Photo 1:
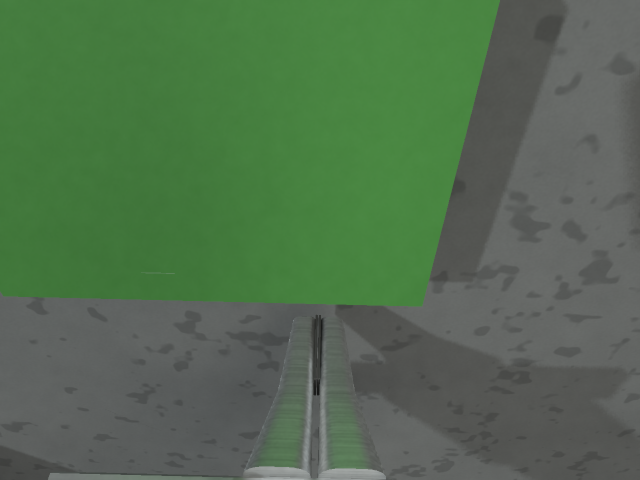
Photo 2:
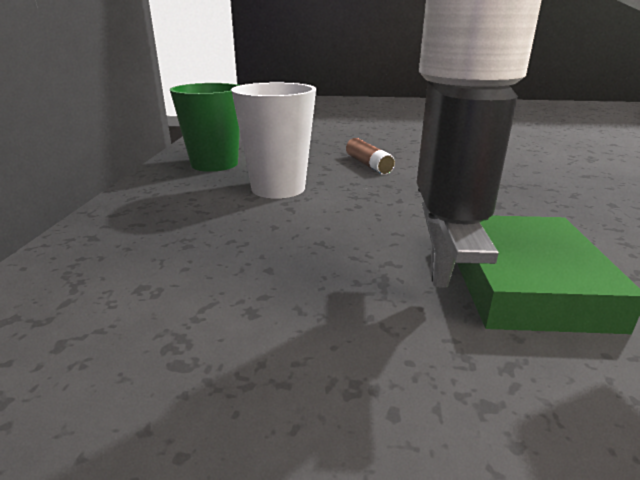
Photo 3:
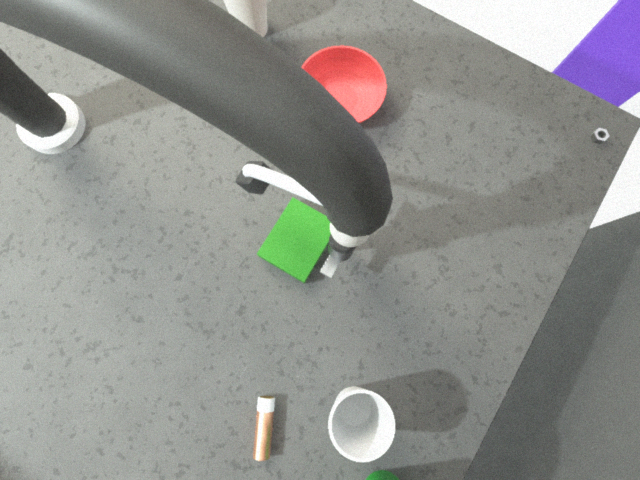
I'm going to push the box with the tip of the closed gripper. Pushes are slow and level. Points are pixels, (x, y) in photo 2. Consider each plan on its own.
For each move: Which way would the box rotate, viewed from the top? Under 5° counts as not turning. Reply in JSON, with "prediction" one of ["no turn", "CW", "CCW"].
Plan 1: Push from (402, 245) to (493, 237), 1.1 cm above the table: {"prediction": "CW"}
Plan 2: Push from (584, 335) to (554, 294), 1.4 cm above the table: {"prediction": "no turn"}
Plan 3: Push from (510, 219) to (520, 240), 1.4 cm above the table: {"prediction": "no turn"}
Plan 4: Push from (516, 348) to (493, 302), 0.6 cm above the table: {"prediction": "CW"}
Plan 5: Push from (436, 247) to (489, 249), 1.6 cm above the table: {"prediction": "CW"}
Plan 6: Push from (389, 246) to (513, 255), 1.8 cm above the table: {"prediction": "no turn"}
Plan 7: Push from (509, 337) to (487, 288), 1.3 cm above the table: {"prediction": "CW"}
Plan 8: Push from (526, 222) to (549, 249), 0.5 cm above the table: {"prediction": "CW"}
